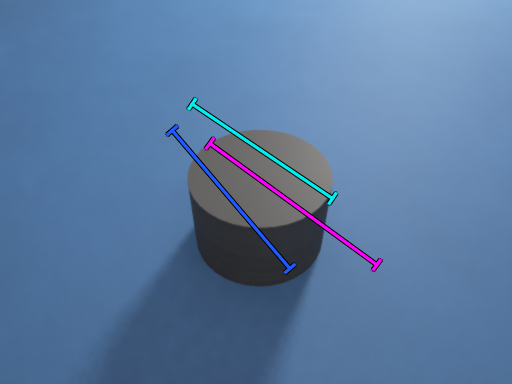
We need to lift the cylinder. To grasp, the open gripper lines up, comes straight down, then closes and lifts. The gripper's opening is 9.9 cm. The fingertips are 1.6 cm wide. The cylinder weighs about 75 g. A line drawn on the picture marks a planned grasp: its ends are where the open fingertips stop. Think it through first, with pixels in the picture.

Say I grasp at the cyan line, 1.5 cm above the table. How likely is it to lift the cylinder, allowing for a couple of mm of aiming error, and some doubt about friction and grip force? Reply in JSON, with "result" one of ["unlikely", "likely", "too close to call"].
Open fingertips: [192, 104] and [332, 198]
Way in: a finger hits the cylinder at [330, 169].
Answer: {"result": "unlikely"}
